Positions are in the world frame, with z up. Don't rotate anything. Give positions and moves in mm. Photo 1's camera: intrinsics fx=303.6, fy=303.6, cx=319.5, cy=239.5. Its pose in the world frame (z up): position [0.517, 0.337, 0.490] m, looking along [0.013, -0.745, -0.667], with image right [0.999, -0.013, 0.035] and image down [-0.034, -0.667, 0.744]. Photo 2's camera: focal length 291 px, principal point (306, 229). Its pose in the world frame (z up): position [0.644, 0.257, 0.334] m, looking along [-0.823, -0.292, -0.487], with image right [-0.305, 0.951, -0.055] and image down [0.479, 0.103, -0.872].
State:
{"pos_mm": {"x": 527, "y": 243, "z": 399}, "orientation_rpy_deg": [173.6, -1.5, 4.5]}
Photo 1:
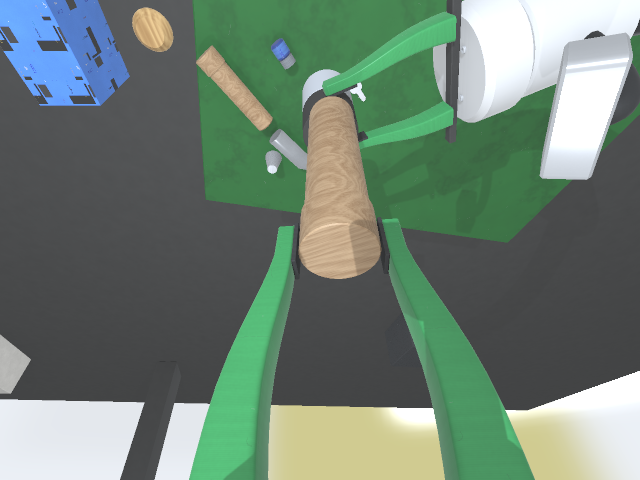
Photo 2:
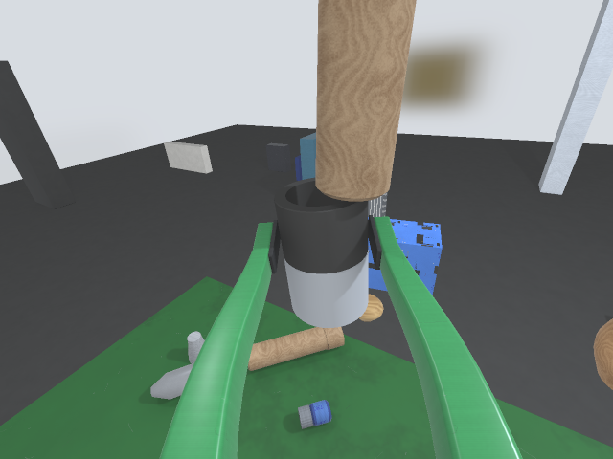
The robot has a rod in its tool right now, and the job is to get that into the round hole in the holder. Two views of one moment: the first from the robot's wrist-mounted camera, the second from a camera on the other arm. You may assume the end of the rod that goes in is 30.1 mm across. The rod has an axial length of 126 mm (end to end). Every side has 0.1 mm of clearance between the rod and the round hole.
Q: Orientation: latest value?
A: [173.6, -1.5, 4.5]
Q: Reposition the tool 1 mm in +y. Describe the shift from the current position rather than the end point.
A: {"x": 0, "y": 1, "z": 0}
